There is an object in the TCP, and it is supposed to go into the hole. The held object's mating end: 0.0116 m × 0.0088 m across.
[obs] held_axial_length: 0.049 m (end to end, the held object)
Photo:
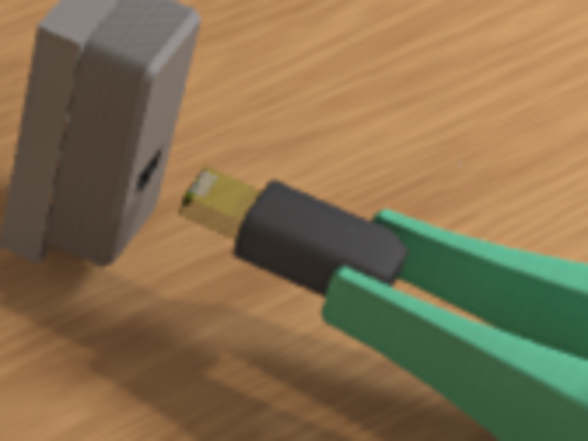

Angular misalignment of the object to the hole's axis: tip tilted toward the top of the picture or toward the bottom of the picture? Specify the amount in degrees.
0°

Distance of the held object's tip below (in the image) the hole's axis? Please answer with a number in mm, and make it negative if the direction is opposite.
0

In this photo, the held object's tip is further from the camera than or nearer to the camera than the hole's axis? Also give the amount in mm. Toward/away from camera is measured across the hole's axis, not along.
Can't tell exactly from this view: probably between 4 mm nearer and 11 mm further. A closer look or another angle would help.

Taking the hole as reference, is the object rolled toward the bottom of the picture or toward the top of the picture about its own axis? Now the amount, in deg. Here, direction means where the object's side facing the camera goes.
Can't tell exactly from this view: probably between 25° up and 7° down. I'd look again from closer, or from another side.

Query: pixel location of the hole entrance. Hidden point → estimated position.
(148, 171)

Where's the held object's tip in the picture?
(191, 190)

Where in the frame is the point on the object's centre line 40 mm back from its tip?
(354, 262)

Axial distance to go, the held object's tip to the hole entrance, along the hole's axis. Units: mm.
11 mm

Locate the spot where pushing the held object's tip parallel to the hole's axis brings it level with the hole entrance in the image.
(148, 170)

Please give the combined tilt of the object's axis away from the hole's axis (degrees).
0°
